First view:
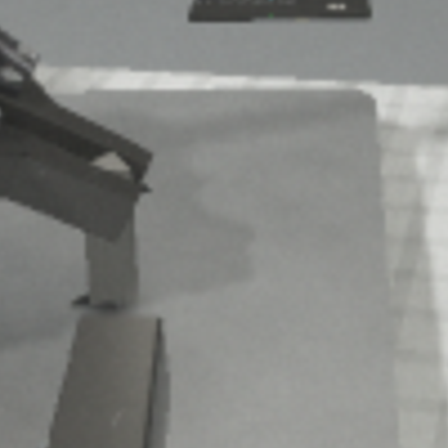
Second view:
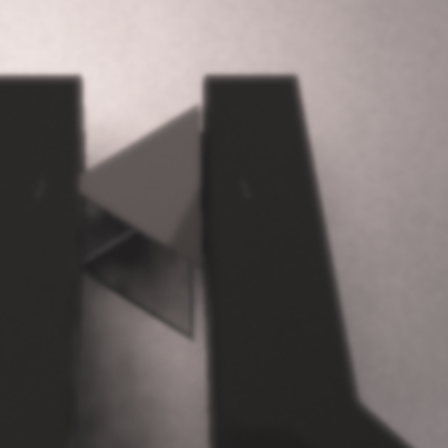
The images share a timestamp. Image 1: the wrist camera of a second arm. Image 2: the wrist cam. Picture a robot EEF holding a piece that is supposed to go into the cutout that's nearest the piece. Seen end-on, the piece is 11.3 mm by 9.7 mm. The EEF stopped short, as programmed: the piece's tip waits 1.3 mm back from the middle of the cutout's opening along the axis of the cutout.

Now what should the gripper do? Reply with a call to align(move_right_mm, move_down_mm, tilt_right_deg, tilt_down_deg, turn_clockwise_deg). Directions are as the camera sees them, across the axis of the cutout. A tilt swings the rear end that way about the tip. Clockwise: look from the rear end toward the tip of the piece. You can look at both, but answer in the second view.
align(-1.3, 5.2, 2, 0, 0)
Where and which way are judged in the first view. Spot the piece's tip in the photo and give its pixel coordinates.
(117, 295)
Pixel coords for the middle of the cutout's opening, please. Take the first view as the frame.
(96, 298)
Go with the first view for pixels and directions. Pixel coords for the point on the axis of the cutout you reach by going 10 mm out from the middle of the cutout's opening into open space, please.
(92, 259)
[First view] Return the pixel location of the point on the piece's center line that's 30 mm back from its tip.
(108, 172)
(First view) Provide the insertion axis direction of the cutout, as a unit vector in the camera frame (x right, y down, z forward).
[0.03, 0.95, 0.32]
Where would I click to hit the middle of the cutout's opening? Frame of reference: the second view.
(152, 265)
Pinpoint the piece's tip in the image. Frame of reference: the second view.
(166, 205)
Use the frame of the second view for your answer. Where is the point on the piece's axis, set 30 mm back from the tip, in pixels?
(156, 184)
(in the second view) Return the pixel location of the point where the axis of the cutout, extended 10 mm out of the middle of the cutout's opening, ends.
(153, 264)
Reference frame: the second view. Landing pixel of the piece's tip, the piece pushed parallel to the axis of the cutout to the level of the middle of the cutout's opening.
(166, 206)
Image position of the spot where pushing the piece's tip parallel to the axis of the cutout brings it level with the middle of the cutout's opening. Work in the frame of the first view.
(118, 300)
